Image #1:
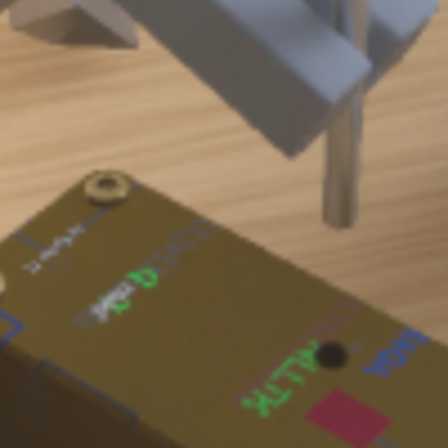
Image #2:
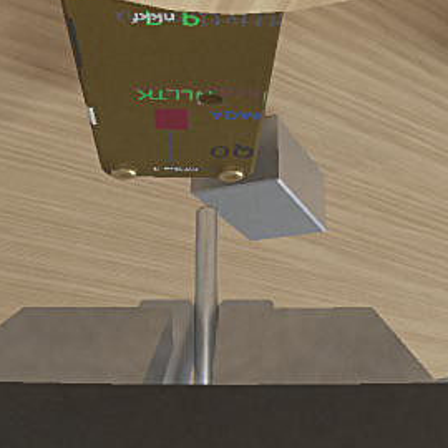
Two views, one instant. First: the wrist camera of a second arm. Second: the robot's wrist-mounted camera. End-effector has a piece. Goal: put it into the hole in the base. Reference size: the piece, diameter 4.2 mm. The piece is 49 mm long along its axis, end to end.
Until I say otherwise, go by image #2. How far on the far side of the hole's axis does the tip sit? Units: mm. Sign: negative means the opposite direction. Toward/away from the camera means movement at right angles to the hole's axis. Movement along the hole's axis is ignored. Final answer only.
0.1
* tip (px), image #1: [339, 220]
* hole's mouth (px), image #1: [331, 355]
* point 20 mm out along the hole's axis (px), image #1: [338, 235]
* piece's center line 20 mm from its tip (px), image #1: [346, 87]
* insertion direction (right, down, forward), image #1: [-0.01, 0.74, 0.68]
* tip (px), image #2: [207, 209]
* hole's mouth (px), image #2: [209, 100]
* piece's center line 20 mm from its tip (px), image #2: [206, 317]
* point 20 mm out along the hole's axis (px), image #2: [207, 196]
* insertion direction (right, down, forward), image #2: [0.00, -0.96, 0.28]
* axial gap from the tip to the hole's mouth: 22.5 mm
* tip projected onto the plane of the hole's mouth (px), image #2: [209, 100]
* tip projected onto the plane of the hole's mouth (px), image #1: [331, 355]

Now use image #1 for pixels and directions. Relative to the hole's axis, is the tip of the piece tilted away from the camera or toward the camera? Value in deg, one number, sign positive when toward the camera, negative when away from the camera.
0

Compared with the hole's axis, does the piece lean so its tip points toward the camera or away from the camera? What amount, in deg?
0°
